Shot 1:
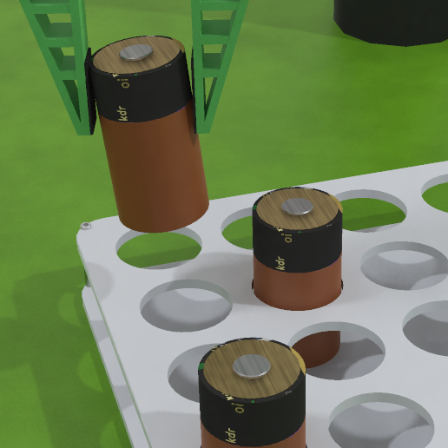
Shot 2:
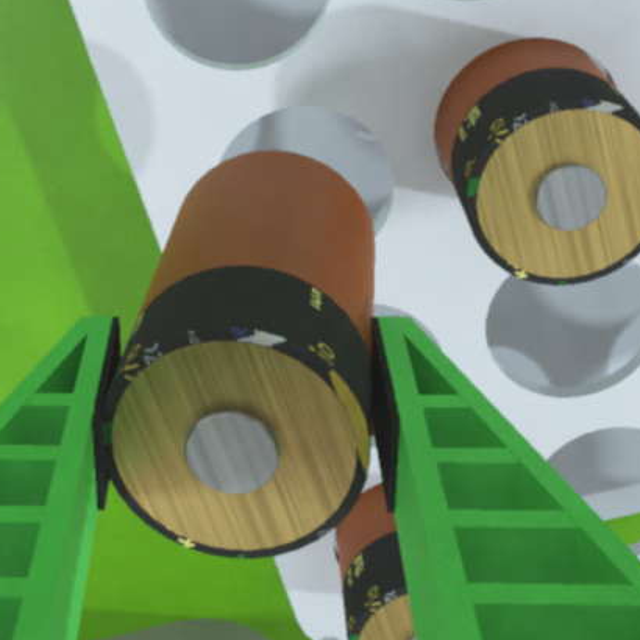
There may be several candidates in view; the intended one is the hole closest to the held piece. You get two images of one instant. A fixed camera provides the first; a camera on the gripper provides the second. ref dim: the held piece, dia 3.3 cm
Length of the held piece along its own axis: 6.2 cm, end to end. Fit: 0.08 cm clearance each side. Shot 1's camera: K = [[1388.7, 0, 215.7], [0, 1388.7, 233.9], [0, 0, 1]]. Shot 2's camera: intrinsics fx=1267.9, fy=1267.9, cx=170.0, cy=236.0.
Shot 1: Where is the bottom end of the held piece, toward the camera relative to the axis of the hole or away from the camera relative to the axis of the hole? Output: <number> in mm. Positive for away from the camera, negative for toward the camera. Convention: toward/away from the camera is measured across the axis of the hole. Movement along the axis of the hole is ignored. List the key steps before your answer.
Shot 1: tip at (164, 209), hole at (186, 305)
Shot 2: tip at (273, 243), hole at (303, 191)
Let g be the gap along the axis, d the offset away from shot 1's camera, and s the offset to the right in shot 1
s ≈ -6.1 mm
In shot 1 it looks 34.6 mm out along the axis: 0.82 g + 0.57 d = 34.6
In shot 2 it looks 8.0 mm out along the axis: 0.38 g - 0.92 d + 0.04 s = 8.0
Solving: g = 37.6 mm, d = 6.6 mm
So: 6.6
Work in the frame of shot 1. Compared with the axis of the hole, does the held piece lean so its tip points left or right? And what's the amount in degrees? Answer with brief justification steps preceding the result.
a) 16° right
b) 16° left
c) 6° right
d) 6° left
Tip at (164, 209)
50 mm back along its center line: (141, 84)
If it were straight, that would be at (156, 83)
The difference has a component of 15.0 px left
At about 2.93 px/mm, that's 15.0 / 2.93 = 5.1 mm
Its tail end leans asin(5.1 / 50) = 6° that way, so its tip points right
So: c
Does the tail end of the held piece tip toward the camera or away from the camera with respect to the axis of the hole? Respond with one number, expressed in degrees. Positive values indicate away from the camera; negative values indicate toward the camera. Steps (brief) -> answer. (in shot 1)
Tip at (164, 209)
50 mm back along its center line: (141, 84)
If it were straight, that would be at (156, 83)
The difference has a component of 1.1 px away from the camera
At about 1.26 px/mm, that's 1.1 / 1.26 = 0.9 mm
Its tail end leans asin(0.9 / 50) = 1° that way, so its tip points toward the camera
So: 1
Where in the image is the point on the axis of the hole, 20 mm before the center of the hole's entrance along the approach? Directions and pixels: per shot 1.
(183, 259)
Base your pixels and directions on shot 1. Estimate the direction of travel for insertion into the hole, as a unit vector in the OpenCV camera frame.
[0.03, 0.85, 0.52]
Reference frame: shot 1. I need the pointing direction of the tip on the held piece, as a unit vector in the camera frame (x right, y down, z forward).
[0.13, 0.85, 0.51]
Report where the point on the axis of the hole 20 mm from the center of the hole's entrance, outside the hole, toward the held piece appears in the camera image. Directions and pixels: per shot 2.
(308, 233)
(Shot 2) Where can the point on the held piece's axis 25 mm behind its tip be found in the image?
(259, 313)
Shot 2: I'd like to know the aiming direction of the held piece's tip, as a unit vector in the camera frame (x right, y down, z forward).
[0.16, -0.40, 0.90]
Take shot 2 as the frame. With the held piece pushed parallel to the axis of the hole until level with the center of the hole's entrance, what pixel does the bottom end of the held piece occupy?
(269, 161)
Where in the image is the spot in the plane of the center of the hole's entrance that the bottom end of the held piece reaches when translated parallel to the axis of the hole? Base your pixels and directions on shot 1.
(169, 295)
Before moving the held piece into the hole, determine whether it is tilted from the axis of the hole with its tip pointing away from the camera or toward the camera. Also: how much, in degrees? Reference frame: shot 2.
Away, 1°
